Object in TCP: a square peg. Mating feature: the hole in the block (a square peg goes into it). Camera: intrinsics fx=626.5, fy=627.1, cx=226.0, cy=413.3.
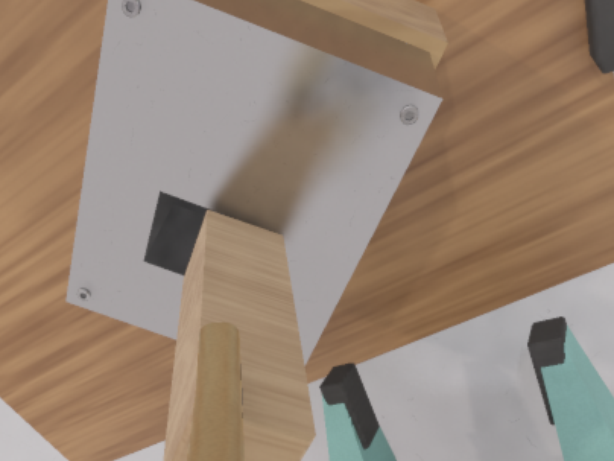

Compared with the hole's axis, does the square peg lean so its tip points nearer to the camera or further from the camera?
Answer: Further

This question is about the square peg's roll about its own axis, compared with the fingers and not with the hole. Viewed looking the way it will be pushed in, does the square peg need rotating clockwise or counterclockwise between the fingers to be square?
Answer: counterclockwise

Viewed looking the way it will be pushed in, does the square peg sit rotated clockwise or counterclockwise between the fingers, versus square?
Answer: clockwise

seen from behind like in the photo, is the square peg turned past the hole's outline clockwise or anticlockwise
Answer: clockwise

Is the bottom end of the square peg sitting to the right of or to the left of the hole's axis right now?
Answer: Right

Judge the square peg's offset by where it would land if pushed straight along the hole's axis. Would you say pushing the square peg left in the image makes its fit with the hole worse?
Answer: No

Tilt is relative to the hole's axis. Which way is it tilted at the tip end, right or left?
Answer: left
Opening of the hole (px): [189, 241]
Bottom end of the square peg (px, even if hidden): [232, 256]
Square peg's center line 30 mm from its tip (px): [232, 311]
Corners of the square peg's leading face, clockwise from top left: [209, 212], [278, 236], [252, 297], [187, 276]
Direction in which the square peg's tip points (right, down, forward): [0.00, -0.64, 0.77]
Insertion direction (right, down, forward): [0.16, -0.67, 0.72]
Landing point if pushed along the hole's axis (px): [233, 252]
